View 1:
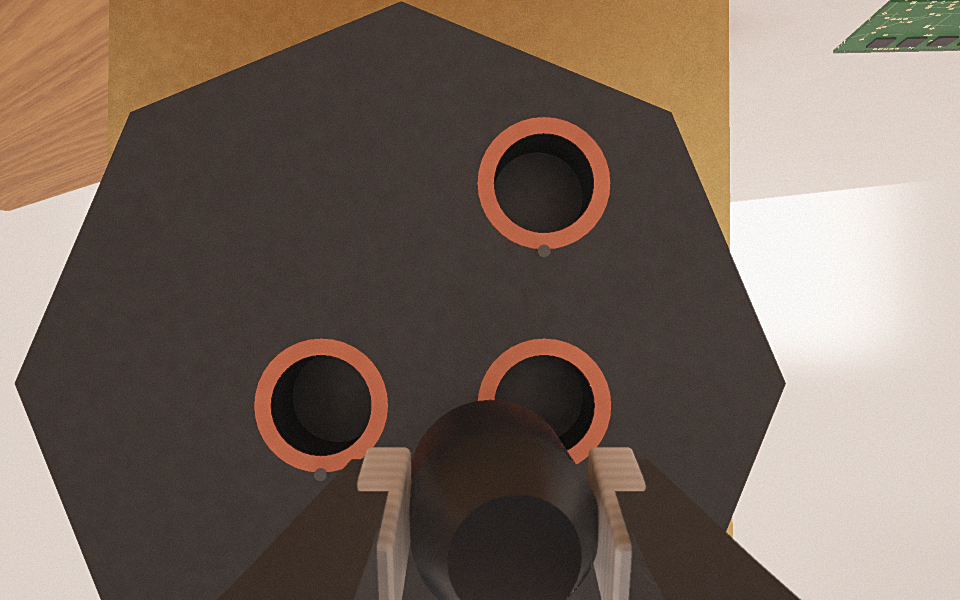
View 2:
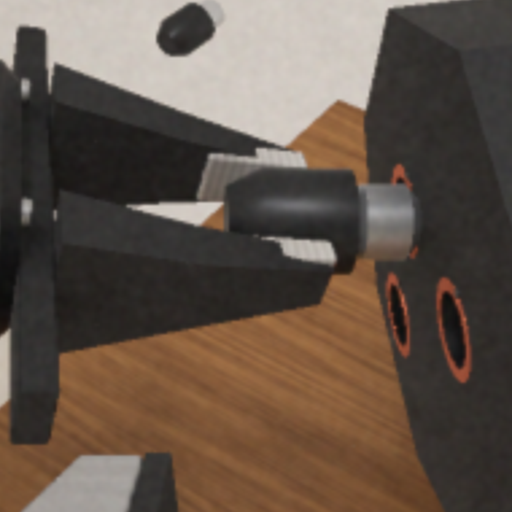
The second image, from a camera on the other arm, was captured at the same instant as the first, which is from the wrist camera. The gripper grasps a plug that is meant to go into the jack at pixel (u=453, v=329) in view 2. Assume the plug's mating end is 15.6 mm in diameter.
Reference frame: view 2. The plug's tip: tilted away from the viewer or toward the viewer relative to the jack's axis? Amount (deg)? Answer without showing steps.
Away, 2°
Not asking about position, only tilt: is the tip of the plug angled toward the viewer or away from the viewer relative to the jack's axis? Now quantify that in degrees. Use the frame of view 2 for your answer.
Away, 2°
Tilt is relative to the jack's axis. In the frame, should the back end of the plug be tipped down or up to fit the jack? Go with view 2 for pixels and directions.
down
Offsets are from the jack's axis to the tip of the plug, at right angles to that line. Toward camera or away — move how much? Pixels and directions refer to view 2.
11.7 mm toward the camera.
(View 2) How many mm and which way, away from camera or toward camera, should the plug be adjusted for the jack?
11.7 mm toward the camera.
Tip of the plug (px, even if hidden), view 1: (479, 446)
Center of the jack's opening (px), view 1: (321, 405)
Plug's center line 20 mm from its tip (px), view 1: (494, 493)
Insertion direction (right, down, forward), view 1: [0.00, 0.02, 1.00]
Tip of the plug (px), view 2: (414, 222)
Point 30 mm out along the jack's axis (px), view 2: (303, 357)
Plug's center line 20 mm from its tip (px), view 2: (320, 221)
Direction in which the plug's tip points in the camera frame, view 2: [0.98, 0.01, 0.20]
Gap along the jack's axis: 1.1 mm
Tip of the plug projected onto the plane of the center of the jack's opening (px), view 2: (419, 221)
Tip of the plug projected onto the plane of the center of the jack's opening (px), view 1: (479, 445)
